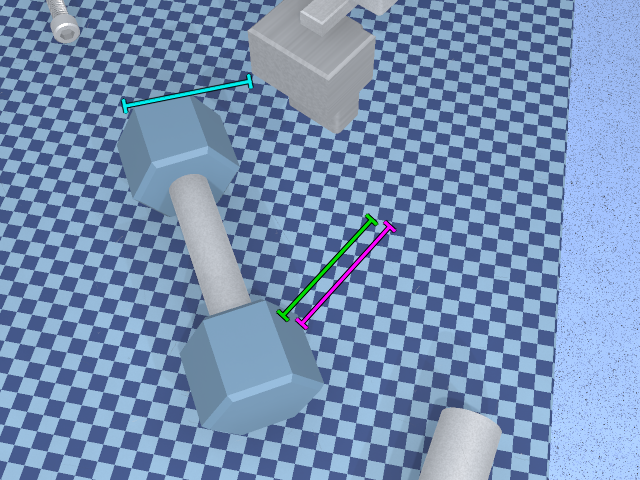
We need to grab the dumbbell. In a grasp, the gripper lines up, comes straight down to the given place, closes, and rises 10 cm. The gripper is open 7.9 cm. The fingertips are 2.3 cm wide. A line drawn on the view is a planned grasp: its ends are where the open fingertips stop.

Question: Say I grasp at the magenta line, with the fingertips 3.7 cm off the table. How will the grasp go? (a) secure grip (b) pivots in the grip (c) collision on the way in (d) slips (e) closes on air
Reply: c
